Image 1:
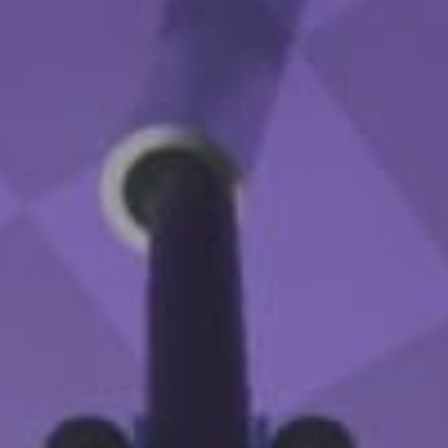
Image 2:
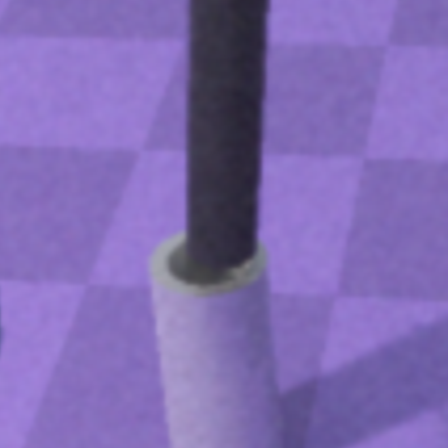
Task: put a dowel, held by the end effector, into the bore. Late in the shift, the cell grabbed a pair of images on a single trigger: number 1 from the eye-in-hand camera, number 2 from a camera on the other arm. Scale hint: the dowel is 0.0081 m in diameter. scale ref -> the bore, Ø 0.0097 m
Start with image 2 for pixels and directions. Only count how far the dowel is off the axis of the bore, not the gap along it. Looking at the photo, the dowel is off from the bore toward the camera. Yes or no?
Yes
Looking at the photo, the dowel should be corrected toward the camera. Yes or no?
No
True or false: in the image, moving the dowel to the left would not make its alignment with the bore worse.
True
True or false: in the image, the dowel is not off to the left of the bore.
True
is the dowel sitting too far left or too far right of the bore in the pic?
too far right
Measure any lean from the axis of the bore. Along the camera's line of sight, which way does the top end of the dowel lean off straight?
Toward the camera
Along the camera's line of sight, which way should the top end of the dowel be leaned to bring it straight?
Away from the camera
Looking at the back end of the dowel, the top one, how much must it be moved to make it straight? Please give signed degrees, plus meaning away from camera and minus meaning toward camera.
+7°
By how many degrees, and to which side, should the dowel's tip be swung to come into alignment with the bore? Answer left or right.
5 degrees, right
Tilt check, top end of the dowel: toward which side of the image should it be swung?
Left
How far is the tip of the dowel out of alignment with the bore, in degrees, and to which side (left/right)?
5 degrees, left
